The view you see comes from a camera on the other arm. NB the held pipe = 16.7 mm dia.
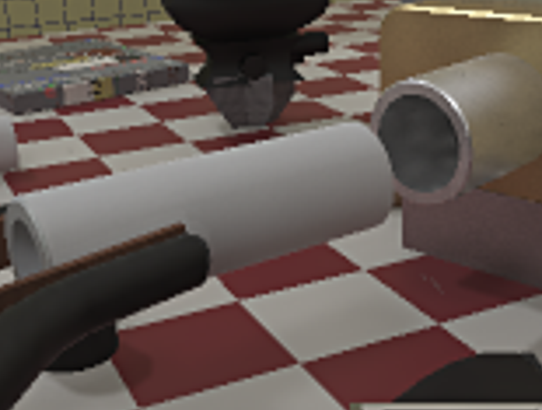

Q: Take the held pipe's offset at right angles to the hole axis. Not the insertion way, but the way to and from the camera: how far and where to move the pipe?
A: 3 mm farther from the camera

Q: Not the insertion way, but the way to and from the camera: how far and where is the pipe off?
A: 3 mm too close to the camera

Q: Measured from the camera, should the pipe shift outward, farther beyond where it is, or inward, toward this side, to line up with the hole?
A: Outward

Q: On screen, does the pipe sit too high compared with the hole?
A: No

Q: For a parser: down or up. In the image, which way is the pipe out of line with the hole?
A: down

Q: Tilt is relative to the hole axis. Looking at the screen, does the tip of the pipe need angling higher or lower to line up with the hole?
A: Higher

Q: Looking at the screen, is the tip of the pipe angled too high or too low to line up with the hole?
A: Too low

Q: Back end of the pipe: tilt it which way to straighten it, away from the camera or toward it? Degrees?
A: Toward the camera, 10°

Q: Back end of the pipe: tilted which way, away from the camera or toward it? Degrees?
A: Away from the camera, 10°

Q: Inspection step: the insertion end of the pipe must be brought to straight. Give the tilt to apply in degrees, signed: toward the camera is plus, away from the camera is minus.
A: -10°
